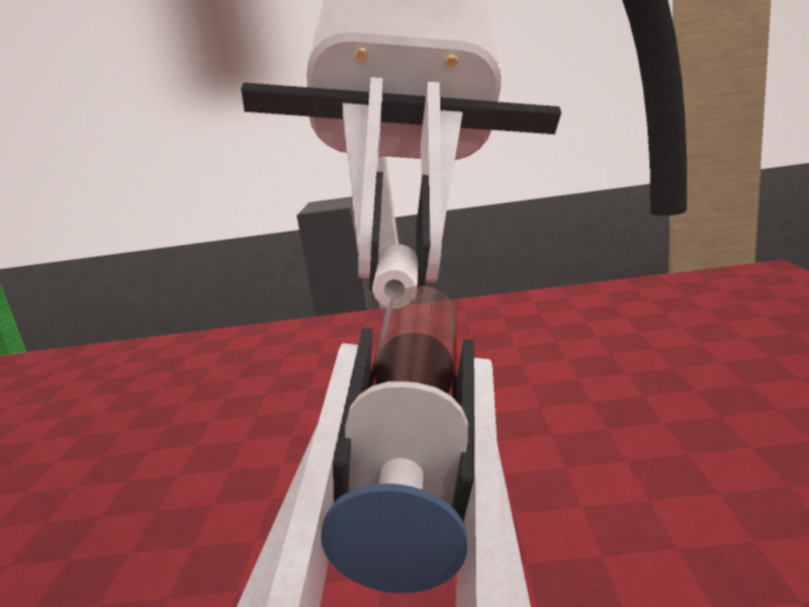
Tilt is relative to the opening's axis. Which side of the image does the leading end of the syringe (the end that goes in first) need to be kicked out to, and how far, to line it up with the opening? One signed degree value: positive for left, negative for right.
1.8°
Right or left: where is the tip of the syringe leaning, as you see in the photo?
right
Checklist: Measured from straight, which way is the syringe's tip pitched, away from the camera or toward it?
The tip is pitched 5.9° toward the camera.
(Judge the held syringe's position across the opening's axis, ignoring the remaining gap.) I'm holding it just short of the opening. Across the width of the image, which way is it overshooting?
To the right.
